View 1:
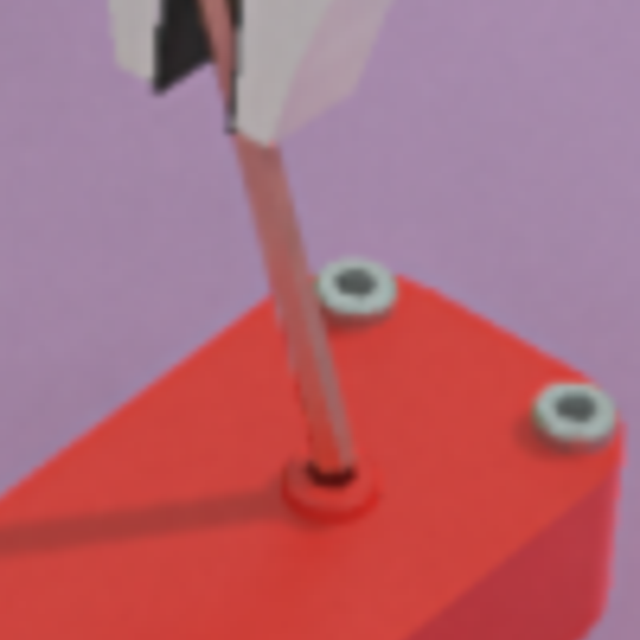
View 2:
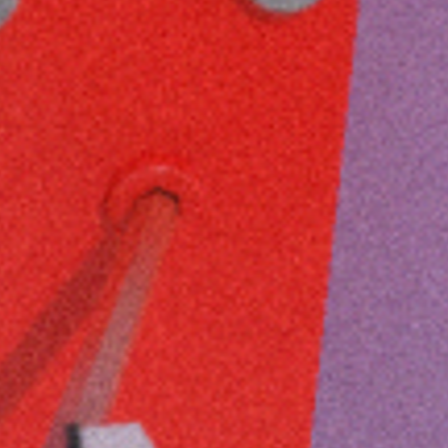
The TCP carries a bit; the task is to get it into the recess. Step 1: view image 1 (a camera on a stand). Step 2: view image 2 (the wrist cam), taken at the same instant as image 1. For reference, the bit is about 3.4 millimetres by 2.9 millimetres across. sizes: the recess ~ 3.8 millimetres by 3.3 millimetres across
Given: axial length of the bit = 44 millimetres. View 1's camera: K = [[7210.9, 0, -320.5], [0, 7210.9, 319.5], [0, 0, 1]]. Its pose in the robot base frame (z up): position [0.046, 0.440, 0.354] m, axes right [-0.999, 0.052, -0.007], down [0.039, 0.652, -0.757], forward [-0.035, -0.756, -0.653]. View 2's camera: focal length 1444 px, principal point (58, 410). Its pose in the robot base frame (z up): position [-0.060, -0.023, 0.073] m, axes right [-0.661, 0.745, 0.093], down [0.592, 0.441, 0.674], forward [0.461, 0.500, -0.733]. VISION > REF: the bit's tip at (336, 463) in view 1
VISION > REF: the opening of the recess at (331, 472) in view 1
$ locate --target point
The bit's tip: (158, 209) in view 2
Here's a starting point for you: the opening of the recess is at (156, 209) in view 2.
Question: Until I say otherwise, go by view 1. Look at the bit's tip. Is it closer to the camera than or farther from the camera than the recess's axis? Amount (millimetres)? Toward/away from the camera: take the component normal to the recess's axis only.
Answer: 0.4 mm farther
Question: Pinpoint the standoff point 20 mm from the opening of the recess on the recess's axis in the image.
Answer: (345, 274)
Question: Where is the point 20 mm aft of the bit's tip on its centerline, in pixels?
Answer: (279, 237)
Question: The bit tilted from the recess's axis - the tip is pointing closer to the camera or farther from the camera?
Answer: closer
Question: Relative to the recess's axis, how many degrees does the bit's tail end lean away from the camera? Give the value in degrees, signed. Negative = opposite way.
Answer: 12
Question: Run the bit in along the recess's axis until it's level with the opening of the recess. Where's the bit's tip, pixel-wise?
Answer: (335, 469)
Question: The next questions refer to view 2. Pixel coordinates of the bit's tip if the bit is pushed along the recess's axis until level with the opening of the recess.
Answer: (156, 204)
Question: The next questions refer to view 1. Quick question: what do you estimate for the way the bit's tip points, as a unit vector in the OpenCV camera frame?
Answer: [0.25, 0.86, 0.43]
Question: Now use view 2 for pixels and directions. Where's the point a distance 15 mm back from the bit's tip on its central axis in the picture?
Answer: (113, 332)
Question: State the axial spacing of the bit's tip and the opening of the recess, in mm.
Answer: 0.6
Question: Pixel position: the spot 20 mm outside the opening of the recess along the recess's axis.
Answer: (199, 382)
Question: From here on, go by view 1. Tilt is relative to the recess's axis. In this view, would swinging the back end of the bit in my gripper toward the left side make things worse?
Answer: Yes
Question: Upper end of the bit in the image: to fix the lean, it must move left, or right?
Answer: right
